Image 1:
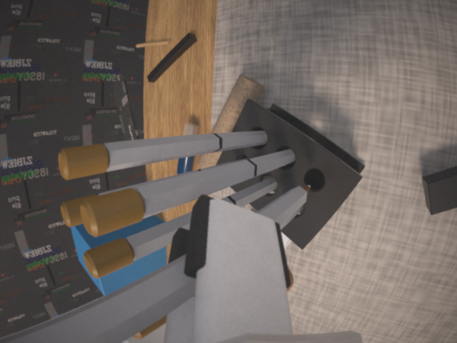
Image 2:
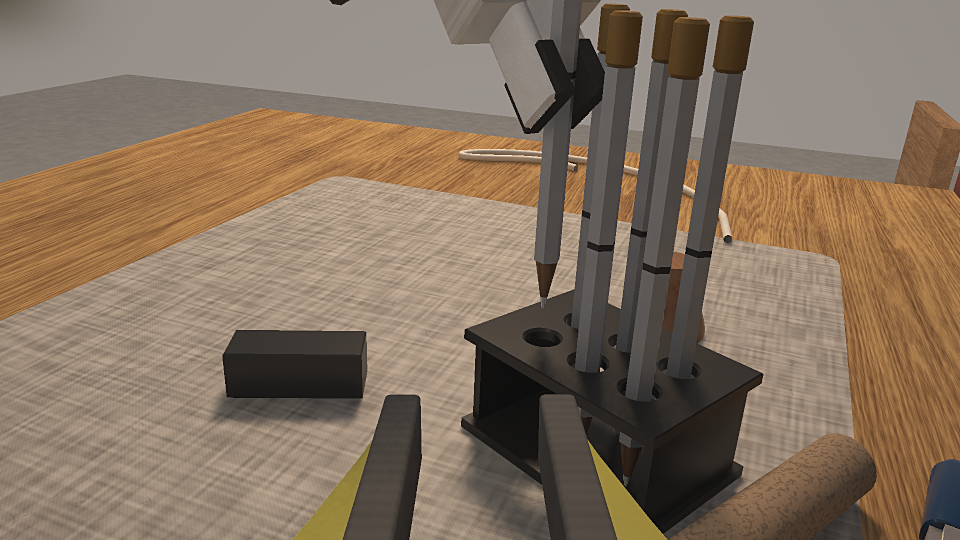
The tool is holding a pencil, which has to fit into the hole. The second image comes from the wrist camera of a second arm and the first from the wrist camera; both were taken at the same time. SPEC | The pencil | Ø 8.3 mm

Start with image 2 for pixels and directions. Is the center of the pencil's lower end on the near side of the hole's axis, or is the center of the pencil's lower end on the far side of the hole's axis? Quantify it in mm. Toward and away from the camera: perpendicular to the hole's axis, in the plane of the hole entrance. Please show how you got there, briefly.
Image 2: leading end at (542,307), hole at (542,337)
Image 1: leading end at (309,186), hole at (313,179)
Let g be the gap along the axis, d the offset away from image 2's camera, and s the offset to the right in image 2
s ≈ -0.7 mm
In image 2 it looks 9.3 mm out along the axis: 0.88 g + 0.47 d = 9.3
In image 1 it looks 1.3 mm across the axis (down is positive): 0.85 d - 0.52 s = 1.3
Solving: g = 10.0 mm, d = 1.1 mm
So: Far side, 1.1 mm
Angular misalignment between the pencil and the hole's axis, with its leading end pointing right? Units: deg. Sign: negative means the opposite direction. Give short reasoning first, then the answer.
Leading end at (542,307)
50 mm back along its center line: (555,154)
If it were straight, that would be at (555,154)
The difference has a component of 0.1 px right
At about 3.43 px/mm, that's 0.1 / 3.43 = 0.0 mm
Its rear end leans asin(0.0 / 50) = 0° that way
So: 0
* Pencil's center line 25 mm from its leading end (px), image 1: (291,201)
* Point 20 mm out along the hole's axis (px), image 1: (301,189)
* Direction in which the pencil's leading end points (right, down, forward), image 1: [0.60, -0.16, 0.78]
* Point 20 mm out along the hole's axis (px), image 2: (547,280)
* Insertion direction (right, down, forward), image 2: [-0.04, 0.92, 0.39]
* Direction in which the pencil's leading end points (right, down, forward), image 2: [-0.04, 0.92, 0.39]
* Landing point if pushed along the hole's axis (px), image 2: (540,335)
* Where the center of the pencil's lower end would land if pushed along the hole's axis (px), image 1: (315,181)
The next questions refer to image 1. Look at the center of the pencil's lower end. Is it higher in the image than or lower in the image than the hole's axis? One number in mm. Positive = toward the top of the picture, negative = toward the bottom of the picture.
-0.9
